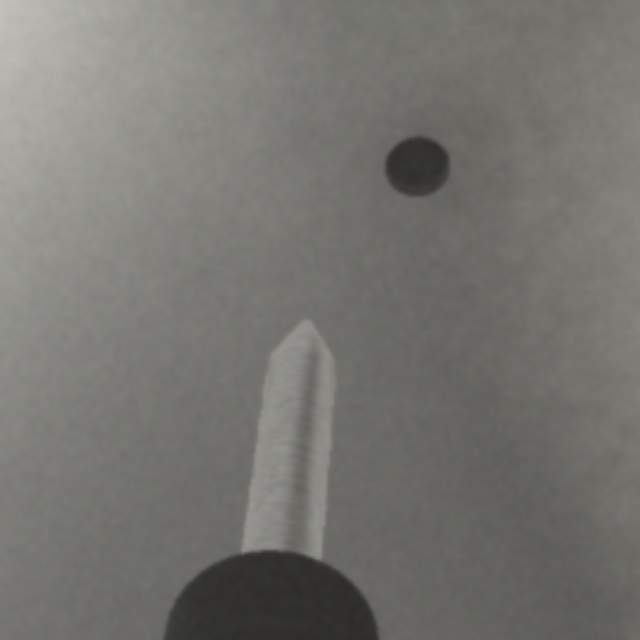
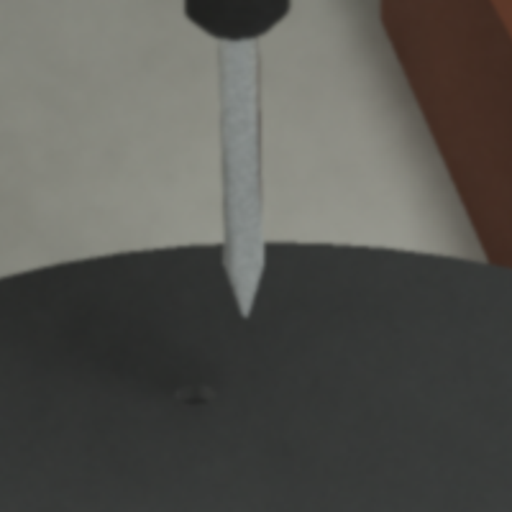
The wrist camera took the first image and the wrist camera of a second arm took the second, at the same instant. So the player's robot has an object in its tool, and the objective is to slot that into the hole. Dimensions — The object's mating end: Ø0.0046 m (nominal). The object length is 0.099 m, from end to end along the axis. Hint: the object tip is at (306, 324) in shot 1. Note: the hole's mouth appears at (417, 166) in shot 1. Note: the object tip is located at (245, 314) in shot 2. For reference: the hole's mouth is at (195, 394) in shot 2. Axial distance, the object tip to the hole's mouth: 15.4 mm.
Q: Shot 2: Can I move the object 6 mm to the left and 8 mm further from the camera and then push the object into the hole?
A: Not yet. Tilt the object's back end 4 deg further from the camera, pivoting on its tip. Then make that move, and slide it straight in.
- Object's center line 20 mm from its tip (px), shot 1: (291, 466)
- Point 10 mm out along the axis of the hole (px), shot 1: (425, 224)
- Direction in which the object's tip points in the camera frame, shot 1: [-0.01, -0.34, 0.94]
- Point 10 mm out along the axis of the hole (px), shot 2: (194, 324)
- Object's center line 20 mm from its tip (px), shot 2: (241, 165)
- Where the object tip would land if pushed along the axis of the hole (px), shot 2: (245, 425)
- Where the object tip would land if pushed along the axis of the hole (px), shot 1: (303, 227)

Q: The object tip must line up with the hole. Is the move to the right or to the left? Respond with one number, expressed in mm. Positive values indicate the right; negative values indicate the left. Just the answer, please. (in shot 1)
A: 9

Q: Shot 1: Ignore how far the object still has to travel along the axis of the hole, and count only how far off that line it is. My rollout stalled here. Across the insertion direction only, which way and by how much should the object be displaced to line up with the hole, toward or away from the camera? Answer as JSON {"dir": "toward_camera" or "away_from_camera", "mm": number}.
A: {"dir": "toward_camera", "mm": 4}

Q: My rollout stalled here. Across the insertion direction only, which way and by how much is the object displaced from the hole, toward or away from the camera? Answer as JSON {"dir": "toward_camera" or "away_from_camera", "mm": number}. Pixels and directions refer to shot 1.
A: {"dir": "away_from_camera", "mm": 4}
